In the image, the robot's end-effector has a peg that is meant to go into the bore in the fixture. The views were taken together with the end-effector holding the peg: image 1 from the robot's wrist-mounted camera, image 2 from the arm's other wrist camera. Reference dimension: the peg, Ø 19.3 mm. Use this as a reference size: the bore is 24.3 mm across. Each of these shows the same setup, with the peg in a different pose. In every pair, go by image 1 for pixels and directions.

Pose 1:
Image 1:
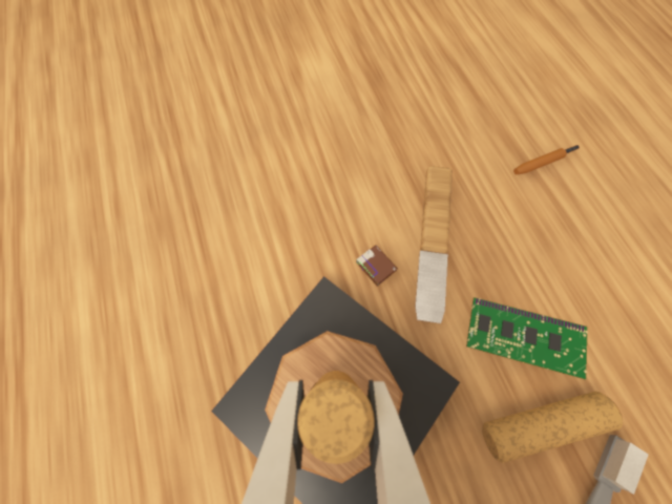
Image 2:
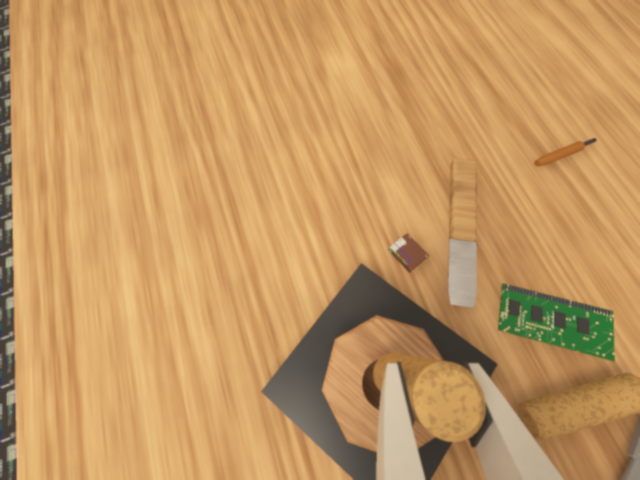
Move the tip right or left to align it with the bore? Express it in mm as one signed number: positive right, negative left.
-2.0

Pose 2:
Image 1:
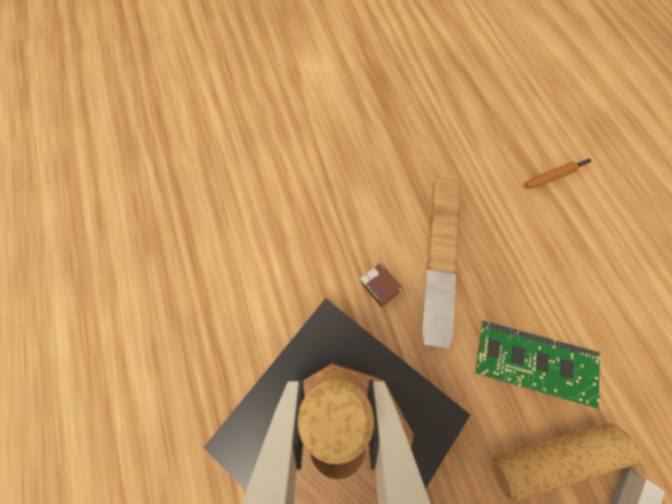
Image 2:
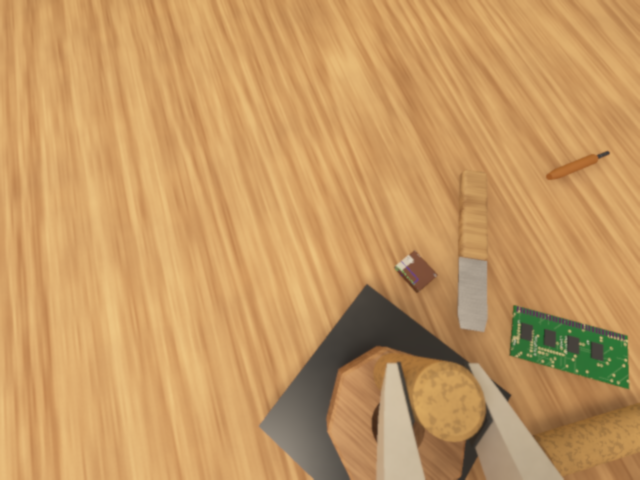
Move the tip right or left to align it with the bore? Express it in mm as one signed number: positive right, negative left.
0.8

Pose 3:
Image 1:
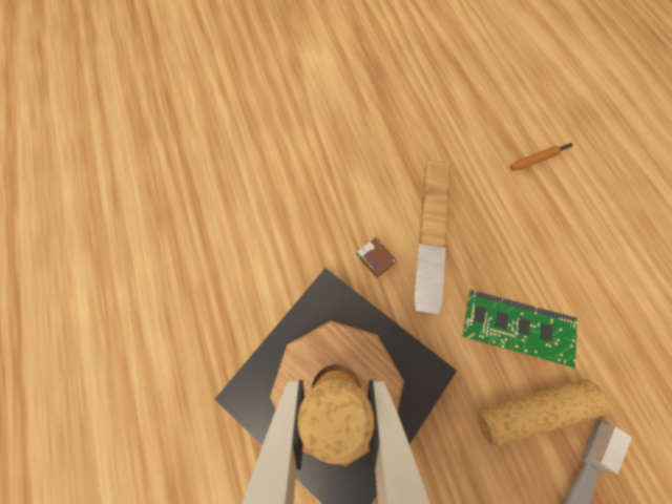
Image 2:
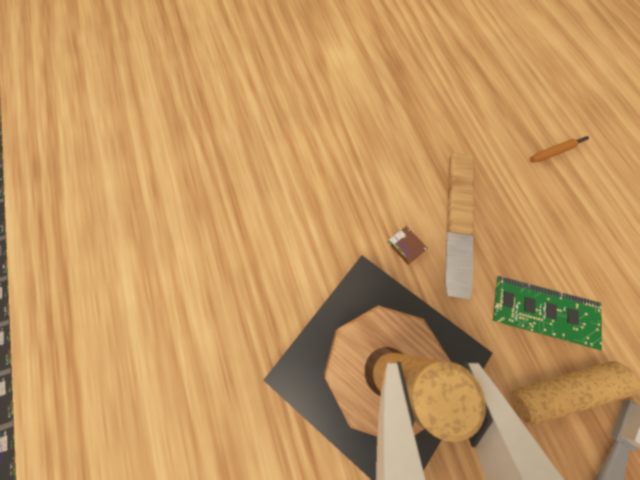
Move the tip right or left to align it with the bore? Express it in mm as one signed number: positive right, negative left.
0.0
